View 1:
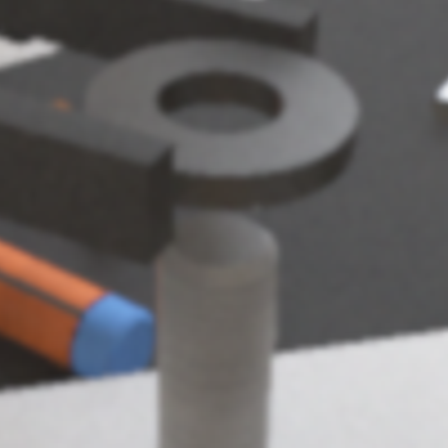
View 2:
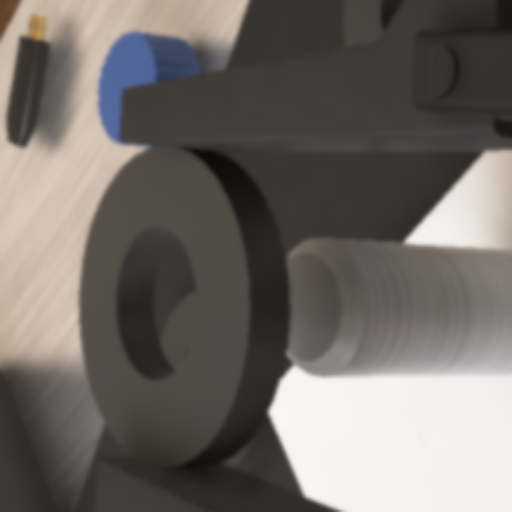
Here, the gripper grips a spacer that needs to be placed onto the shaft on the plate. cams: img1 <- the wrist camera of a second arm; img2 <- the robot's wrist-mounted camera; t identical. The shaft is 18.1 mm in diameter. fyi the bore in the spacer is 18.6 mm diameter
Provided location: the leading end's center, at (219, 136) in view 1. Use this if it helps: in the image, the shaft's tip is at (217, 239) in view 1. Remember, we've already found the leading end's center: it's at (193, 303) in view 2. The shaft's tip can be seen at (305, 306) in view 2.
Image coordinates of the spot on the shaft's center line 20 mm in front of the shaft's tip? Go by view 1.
(220, 121)
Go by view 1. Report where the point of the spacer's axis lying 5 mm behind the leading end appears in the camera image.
(220, 105)
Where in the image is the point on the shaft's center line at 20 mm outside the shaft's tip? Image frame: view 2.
(176, 303)
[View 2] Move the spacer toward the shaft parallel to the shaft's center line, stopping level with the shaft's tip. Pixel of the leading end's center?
(306, 307)
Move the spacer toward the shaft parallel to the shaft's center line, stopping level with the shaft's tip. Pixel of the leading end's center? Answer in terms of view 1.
(216, 239)
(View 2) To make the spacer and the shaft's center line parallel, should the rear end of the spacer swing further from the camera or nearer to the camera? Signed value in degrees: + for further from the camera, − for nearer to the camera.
0
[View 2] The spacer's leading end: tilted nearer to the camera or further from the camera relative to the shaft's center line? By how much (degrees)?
0°
